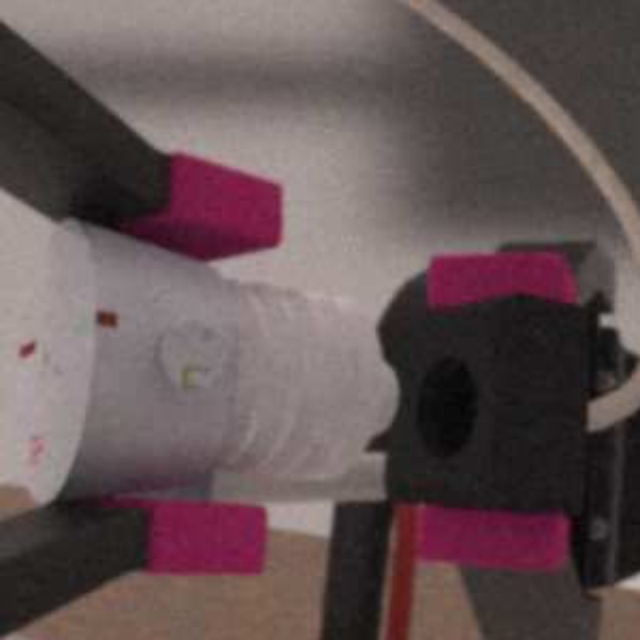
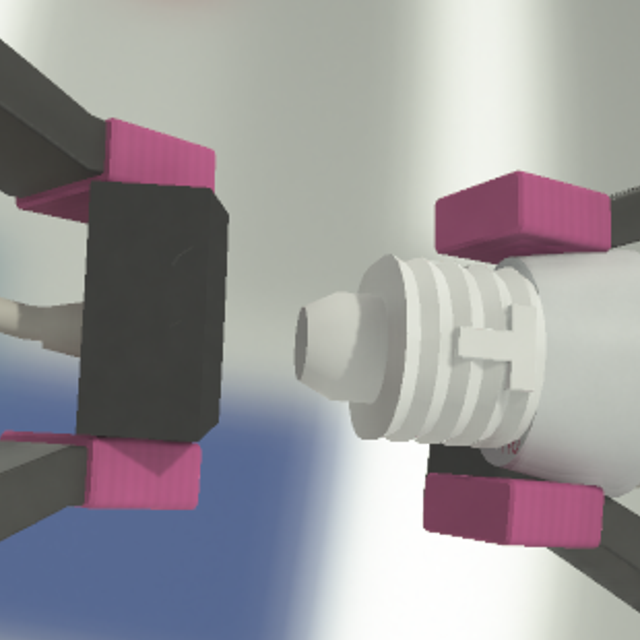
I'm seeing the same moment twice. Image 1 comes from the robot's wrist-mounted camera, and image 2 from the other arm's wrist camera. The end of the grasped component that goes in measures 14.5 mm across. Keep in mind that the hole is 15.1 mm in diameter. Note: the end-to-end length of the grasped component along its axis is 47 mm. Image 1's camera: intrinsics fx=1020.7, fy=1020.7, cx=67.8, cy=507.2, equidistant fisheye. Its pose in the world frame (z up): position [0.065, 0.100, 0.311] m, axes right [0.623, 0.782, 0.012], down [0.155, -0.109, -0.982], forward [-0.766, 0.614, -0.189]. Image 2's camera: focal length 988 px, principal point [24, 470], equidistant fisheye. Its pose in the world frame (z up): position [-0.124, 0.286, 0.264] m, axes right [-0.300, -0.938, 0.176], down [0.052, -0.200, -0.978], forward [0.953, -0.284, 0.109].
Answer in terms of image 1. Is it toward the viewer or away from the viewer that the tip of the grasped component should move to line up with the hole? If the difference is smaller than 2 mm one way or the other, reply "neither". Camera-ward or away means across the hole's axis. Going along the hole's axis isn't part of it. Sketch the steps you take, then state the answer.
Image 1: tip at [378, 398], hole at [445, 408]
Image 2: tip at [300, 343], hole at [213, 338]
Let g be the gap along the axis, d the offset away from image 1's camera, and s the offset downward in image 1
s ≈ -0.1 mm
In image 1 it looks 9.5 mm out along the axis: 0.8 g + 0.6 d = 9.5
In image 2 it looks 11.7 mm out along the axis: 1.0 g + 0.08 d + 0.02 s = 11.7
Solving: g = 11.7 mm, d = 0.3 mm
Final answer: neither
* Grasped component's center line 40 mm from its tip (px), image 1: [107, 366]
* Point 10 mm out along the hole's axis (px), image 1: [389, 400]
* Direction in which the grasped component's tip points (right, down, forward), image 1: [0.96, 0.06, 0.28]
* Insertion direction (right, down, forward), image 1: [0.96, 0.06, 0.28]
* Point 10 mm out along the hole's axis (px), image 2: [287, 343]
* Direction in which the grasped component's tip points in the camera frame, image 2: [-0.99, -0.07, 0.10]
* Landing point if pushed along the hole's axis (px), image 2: [213, 336]
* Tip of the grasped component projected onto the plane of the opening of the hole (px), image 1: [444, 407]
